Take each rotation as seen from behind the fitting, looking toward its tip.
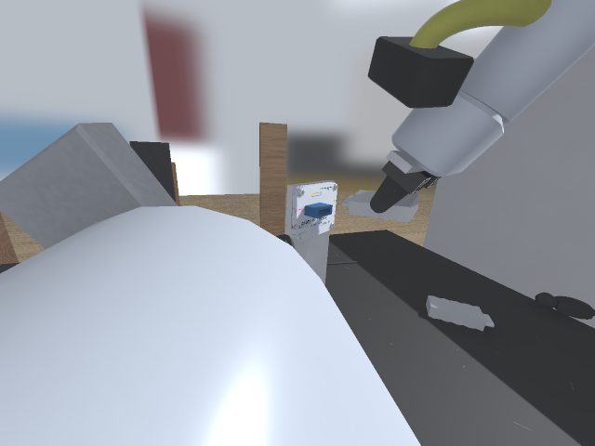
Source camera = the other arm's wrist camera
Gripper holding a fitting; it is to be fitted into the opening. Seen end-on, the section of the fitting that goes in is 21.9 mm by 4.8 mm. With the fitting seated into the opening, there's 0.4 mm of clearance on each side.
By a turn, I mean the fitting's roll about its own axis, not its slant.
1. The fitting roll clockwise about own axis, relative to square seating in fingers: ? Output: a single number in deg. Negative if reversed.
-19

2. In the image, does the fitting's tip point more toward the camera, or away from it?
Away
